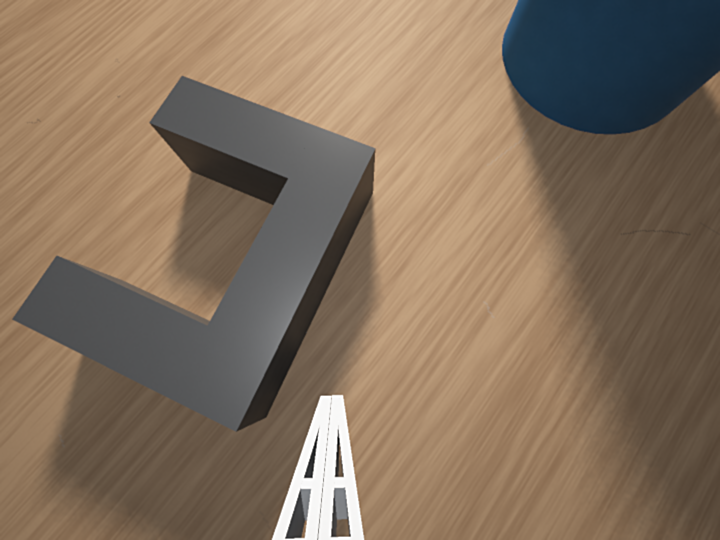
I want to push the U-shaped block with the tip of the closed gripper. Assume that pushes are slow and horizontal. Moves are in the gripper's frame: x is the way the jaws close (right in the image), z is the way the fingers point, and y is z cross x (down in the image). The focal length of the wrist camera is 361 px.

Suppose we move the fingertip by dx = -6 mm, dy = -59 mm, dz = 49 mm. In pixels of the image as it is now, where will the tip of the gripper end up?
(313, 180)

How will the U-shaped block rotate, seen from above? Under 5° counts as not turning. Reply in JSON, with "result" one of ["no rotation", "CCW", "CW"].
{"result": "CCW"}

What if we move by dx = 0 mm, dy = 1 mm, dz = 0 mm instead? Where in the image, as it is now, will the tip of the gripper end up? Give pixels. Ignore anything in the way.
(332, 406)

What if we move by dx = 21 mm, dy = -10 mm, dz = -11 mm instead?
(407, 401)

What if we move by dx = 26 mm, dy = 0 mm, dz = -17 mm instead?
(427, 446)
